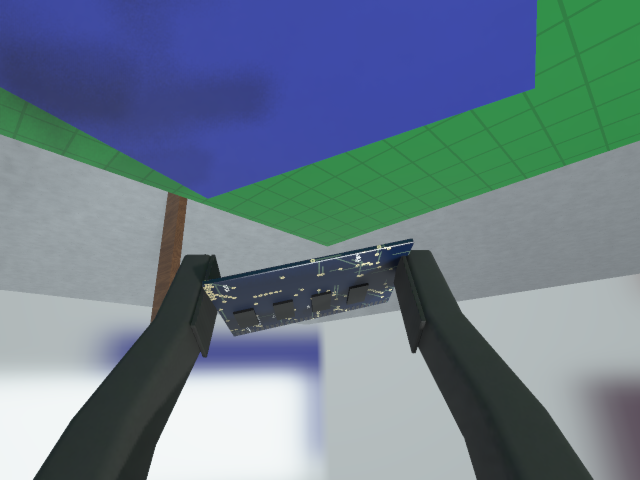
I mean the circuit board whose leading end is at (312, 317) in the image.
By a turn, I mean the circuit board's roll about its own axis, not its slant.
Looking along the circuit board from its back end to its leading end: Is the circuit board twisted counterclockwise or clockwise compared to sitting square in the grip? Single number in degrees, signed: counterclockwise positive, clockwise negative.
+12
